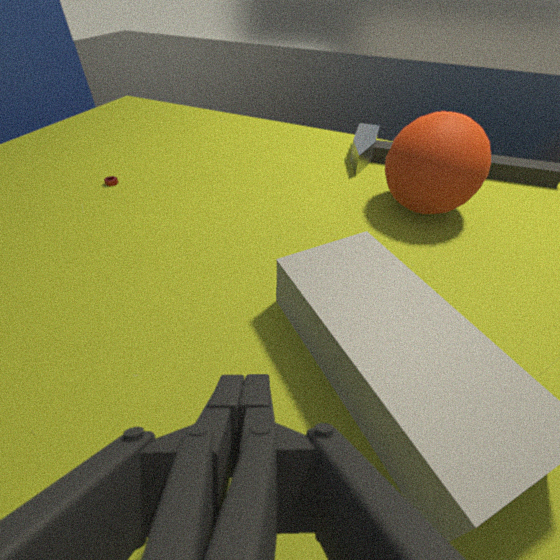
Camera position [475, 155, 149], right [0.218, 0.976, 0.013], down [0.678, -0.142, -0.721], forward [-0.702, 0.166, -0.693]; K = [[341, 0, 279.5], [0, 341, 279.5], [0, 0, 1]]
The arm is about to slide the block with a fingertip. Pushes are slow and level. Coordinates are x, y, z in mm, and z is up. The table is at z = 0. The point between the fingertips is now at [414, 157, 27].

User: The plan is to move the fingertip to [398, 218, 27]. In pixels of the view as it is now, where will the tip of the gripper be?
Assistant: [378, 341]

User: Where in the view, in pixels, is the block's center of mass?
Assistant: [393, 349]

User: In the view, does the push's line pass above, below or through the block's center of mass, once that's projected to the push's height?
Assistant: Through it

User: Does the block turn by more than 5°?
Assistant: No.

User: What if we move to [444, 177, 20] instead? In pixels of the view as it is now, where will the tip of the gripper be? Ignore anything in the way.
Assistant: [318, 484]
